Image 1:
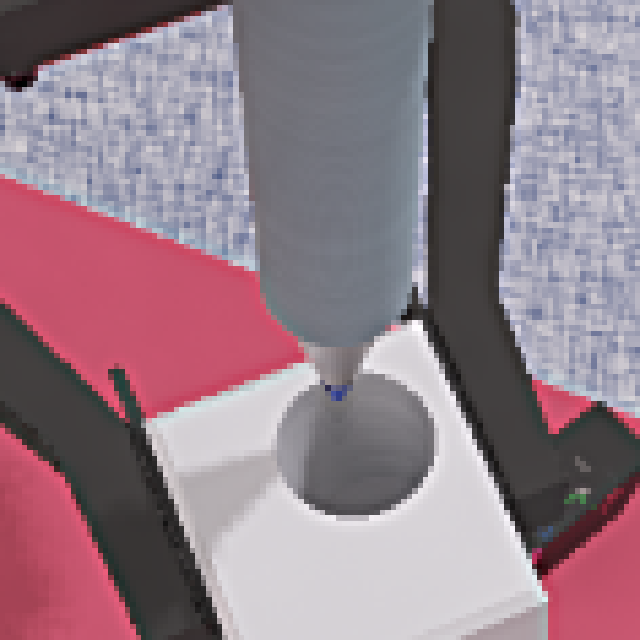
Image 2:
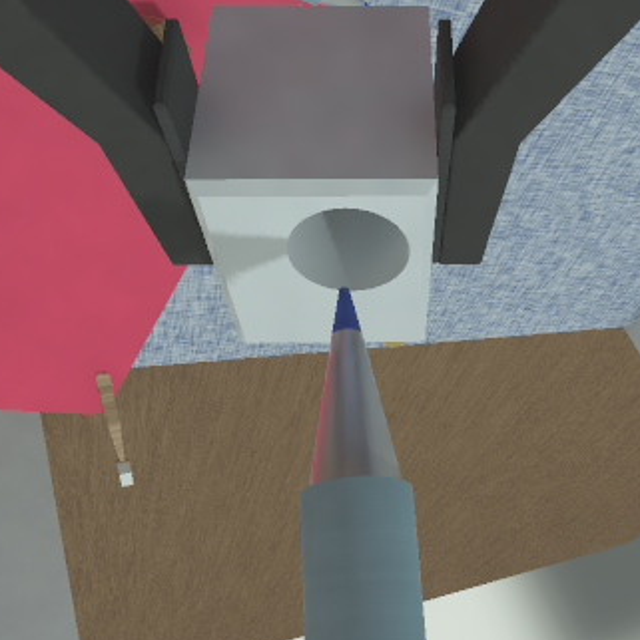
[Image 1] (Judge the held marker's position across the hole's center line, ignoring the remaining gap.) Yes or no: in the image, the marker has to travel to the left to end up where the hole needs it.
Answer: No
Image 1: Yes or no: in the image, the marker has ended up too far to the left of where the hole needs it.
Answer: Yes
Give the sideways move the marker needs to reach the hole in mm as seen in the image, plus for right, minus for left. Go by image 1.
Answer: +0.7 mm
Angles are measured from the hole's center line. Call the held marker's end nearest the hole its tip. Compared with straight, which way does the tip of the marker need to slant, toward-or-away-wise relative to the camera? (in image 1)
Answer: Toward the camera
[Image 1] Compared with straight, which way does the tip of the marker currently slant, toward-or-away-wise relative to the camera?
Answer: Away from the camera
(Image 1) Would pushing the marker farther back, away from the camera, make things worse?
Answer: Yes
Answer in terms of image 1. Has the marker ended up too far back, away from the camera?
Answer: Yes
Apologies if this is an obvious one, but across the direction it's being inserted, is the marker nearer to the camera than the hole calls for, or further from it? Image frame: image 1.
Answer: further
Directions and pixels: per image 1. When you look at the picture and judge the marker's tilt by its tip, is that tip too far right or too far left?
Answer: The tip is too far left.
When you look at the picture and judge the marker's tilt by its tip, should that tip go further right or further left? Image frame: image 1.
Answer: The tip should go further right.
